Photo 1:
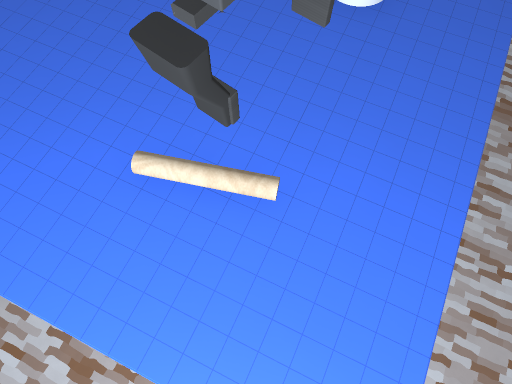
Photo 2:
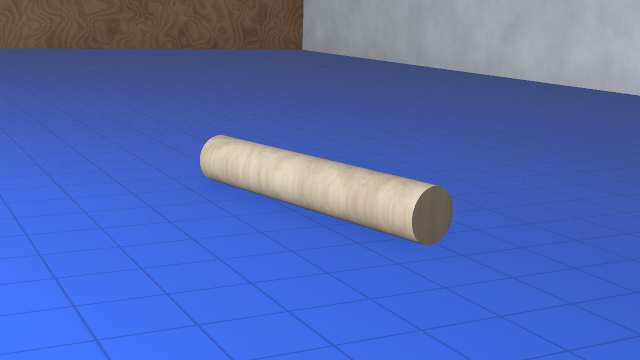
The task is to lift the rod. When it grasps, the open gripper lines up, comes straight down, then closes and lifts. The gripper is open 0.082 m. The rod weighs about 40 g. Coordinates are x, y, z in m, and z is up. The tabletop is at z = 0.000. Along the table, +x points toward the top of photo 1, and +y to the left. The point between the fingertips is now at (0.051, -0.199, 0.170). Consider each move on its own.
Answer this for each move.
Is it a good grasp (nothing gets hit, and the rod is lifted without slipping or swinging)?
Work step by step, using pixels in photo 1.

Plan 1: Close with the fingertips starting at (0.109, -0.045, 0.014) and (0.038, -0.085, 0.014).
Open fingertips: (118, 126) and (148, 187)
Their height above the table: 0.014 m
Way in: clear.
The fingers overlap it by 0.010 m from their tips.
They meet a corner or a slope.
That's too steep for friction to hold.
Answer: No

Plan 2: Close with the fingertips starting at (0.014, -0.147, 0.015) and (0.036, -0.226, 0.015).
Open fingertips: (208, 209) and (290, 188)
Their height above the table: 0.015 m
Way in: clear.
The fingers overlap it by 0.009 m from their tips.
They meet a corner or a slope.
That's too steep for friction to hold.
Answer: No
